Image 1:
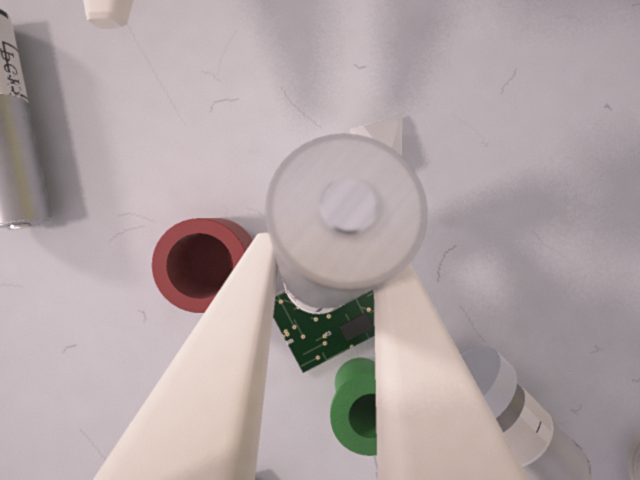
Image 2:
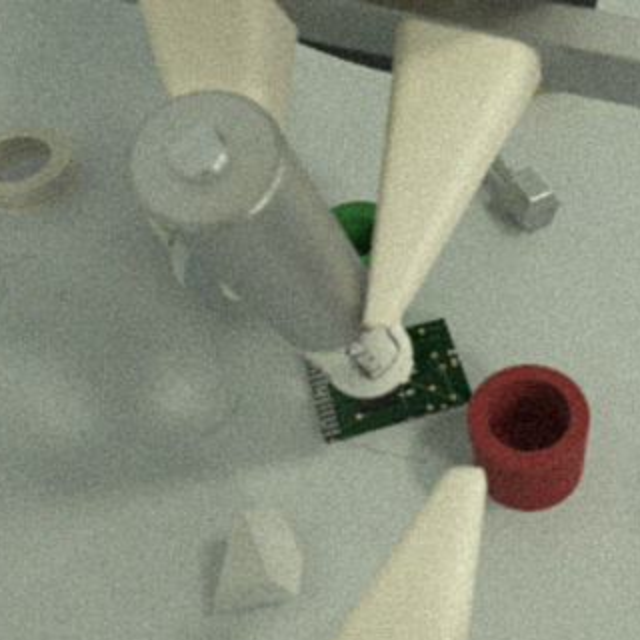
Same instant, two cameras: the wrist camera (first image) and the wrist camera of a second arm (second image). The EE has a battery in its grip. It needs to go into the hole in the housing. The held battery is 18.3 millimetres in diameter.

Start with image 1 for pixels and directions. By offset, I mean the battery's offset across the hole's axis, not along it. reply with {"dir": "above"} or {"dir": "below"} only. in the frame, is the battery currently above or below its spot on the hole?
{"dir": "below"}
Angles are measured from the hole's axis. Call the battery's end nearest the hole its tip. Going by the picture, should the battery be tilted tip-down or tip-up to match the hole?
tip-up
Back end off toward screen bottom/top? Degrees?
Toward screen top, 16°
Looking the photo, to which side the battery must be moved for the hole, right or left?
Left
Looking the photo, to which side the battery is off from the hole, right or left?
Right
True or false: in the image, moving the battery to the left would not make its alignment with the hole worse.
True
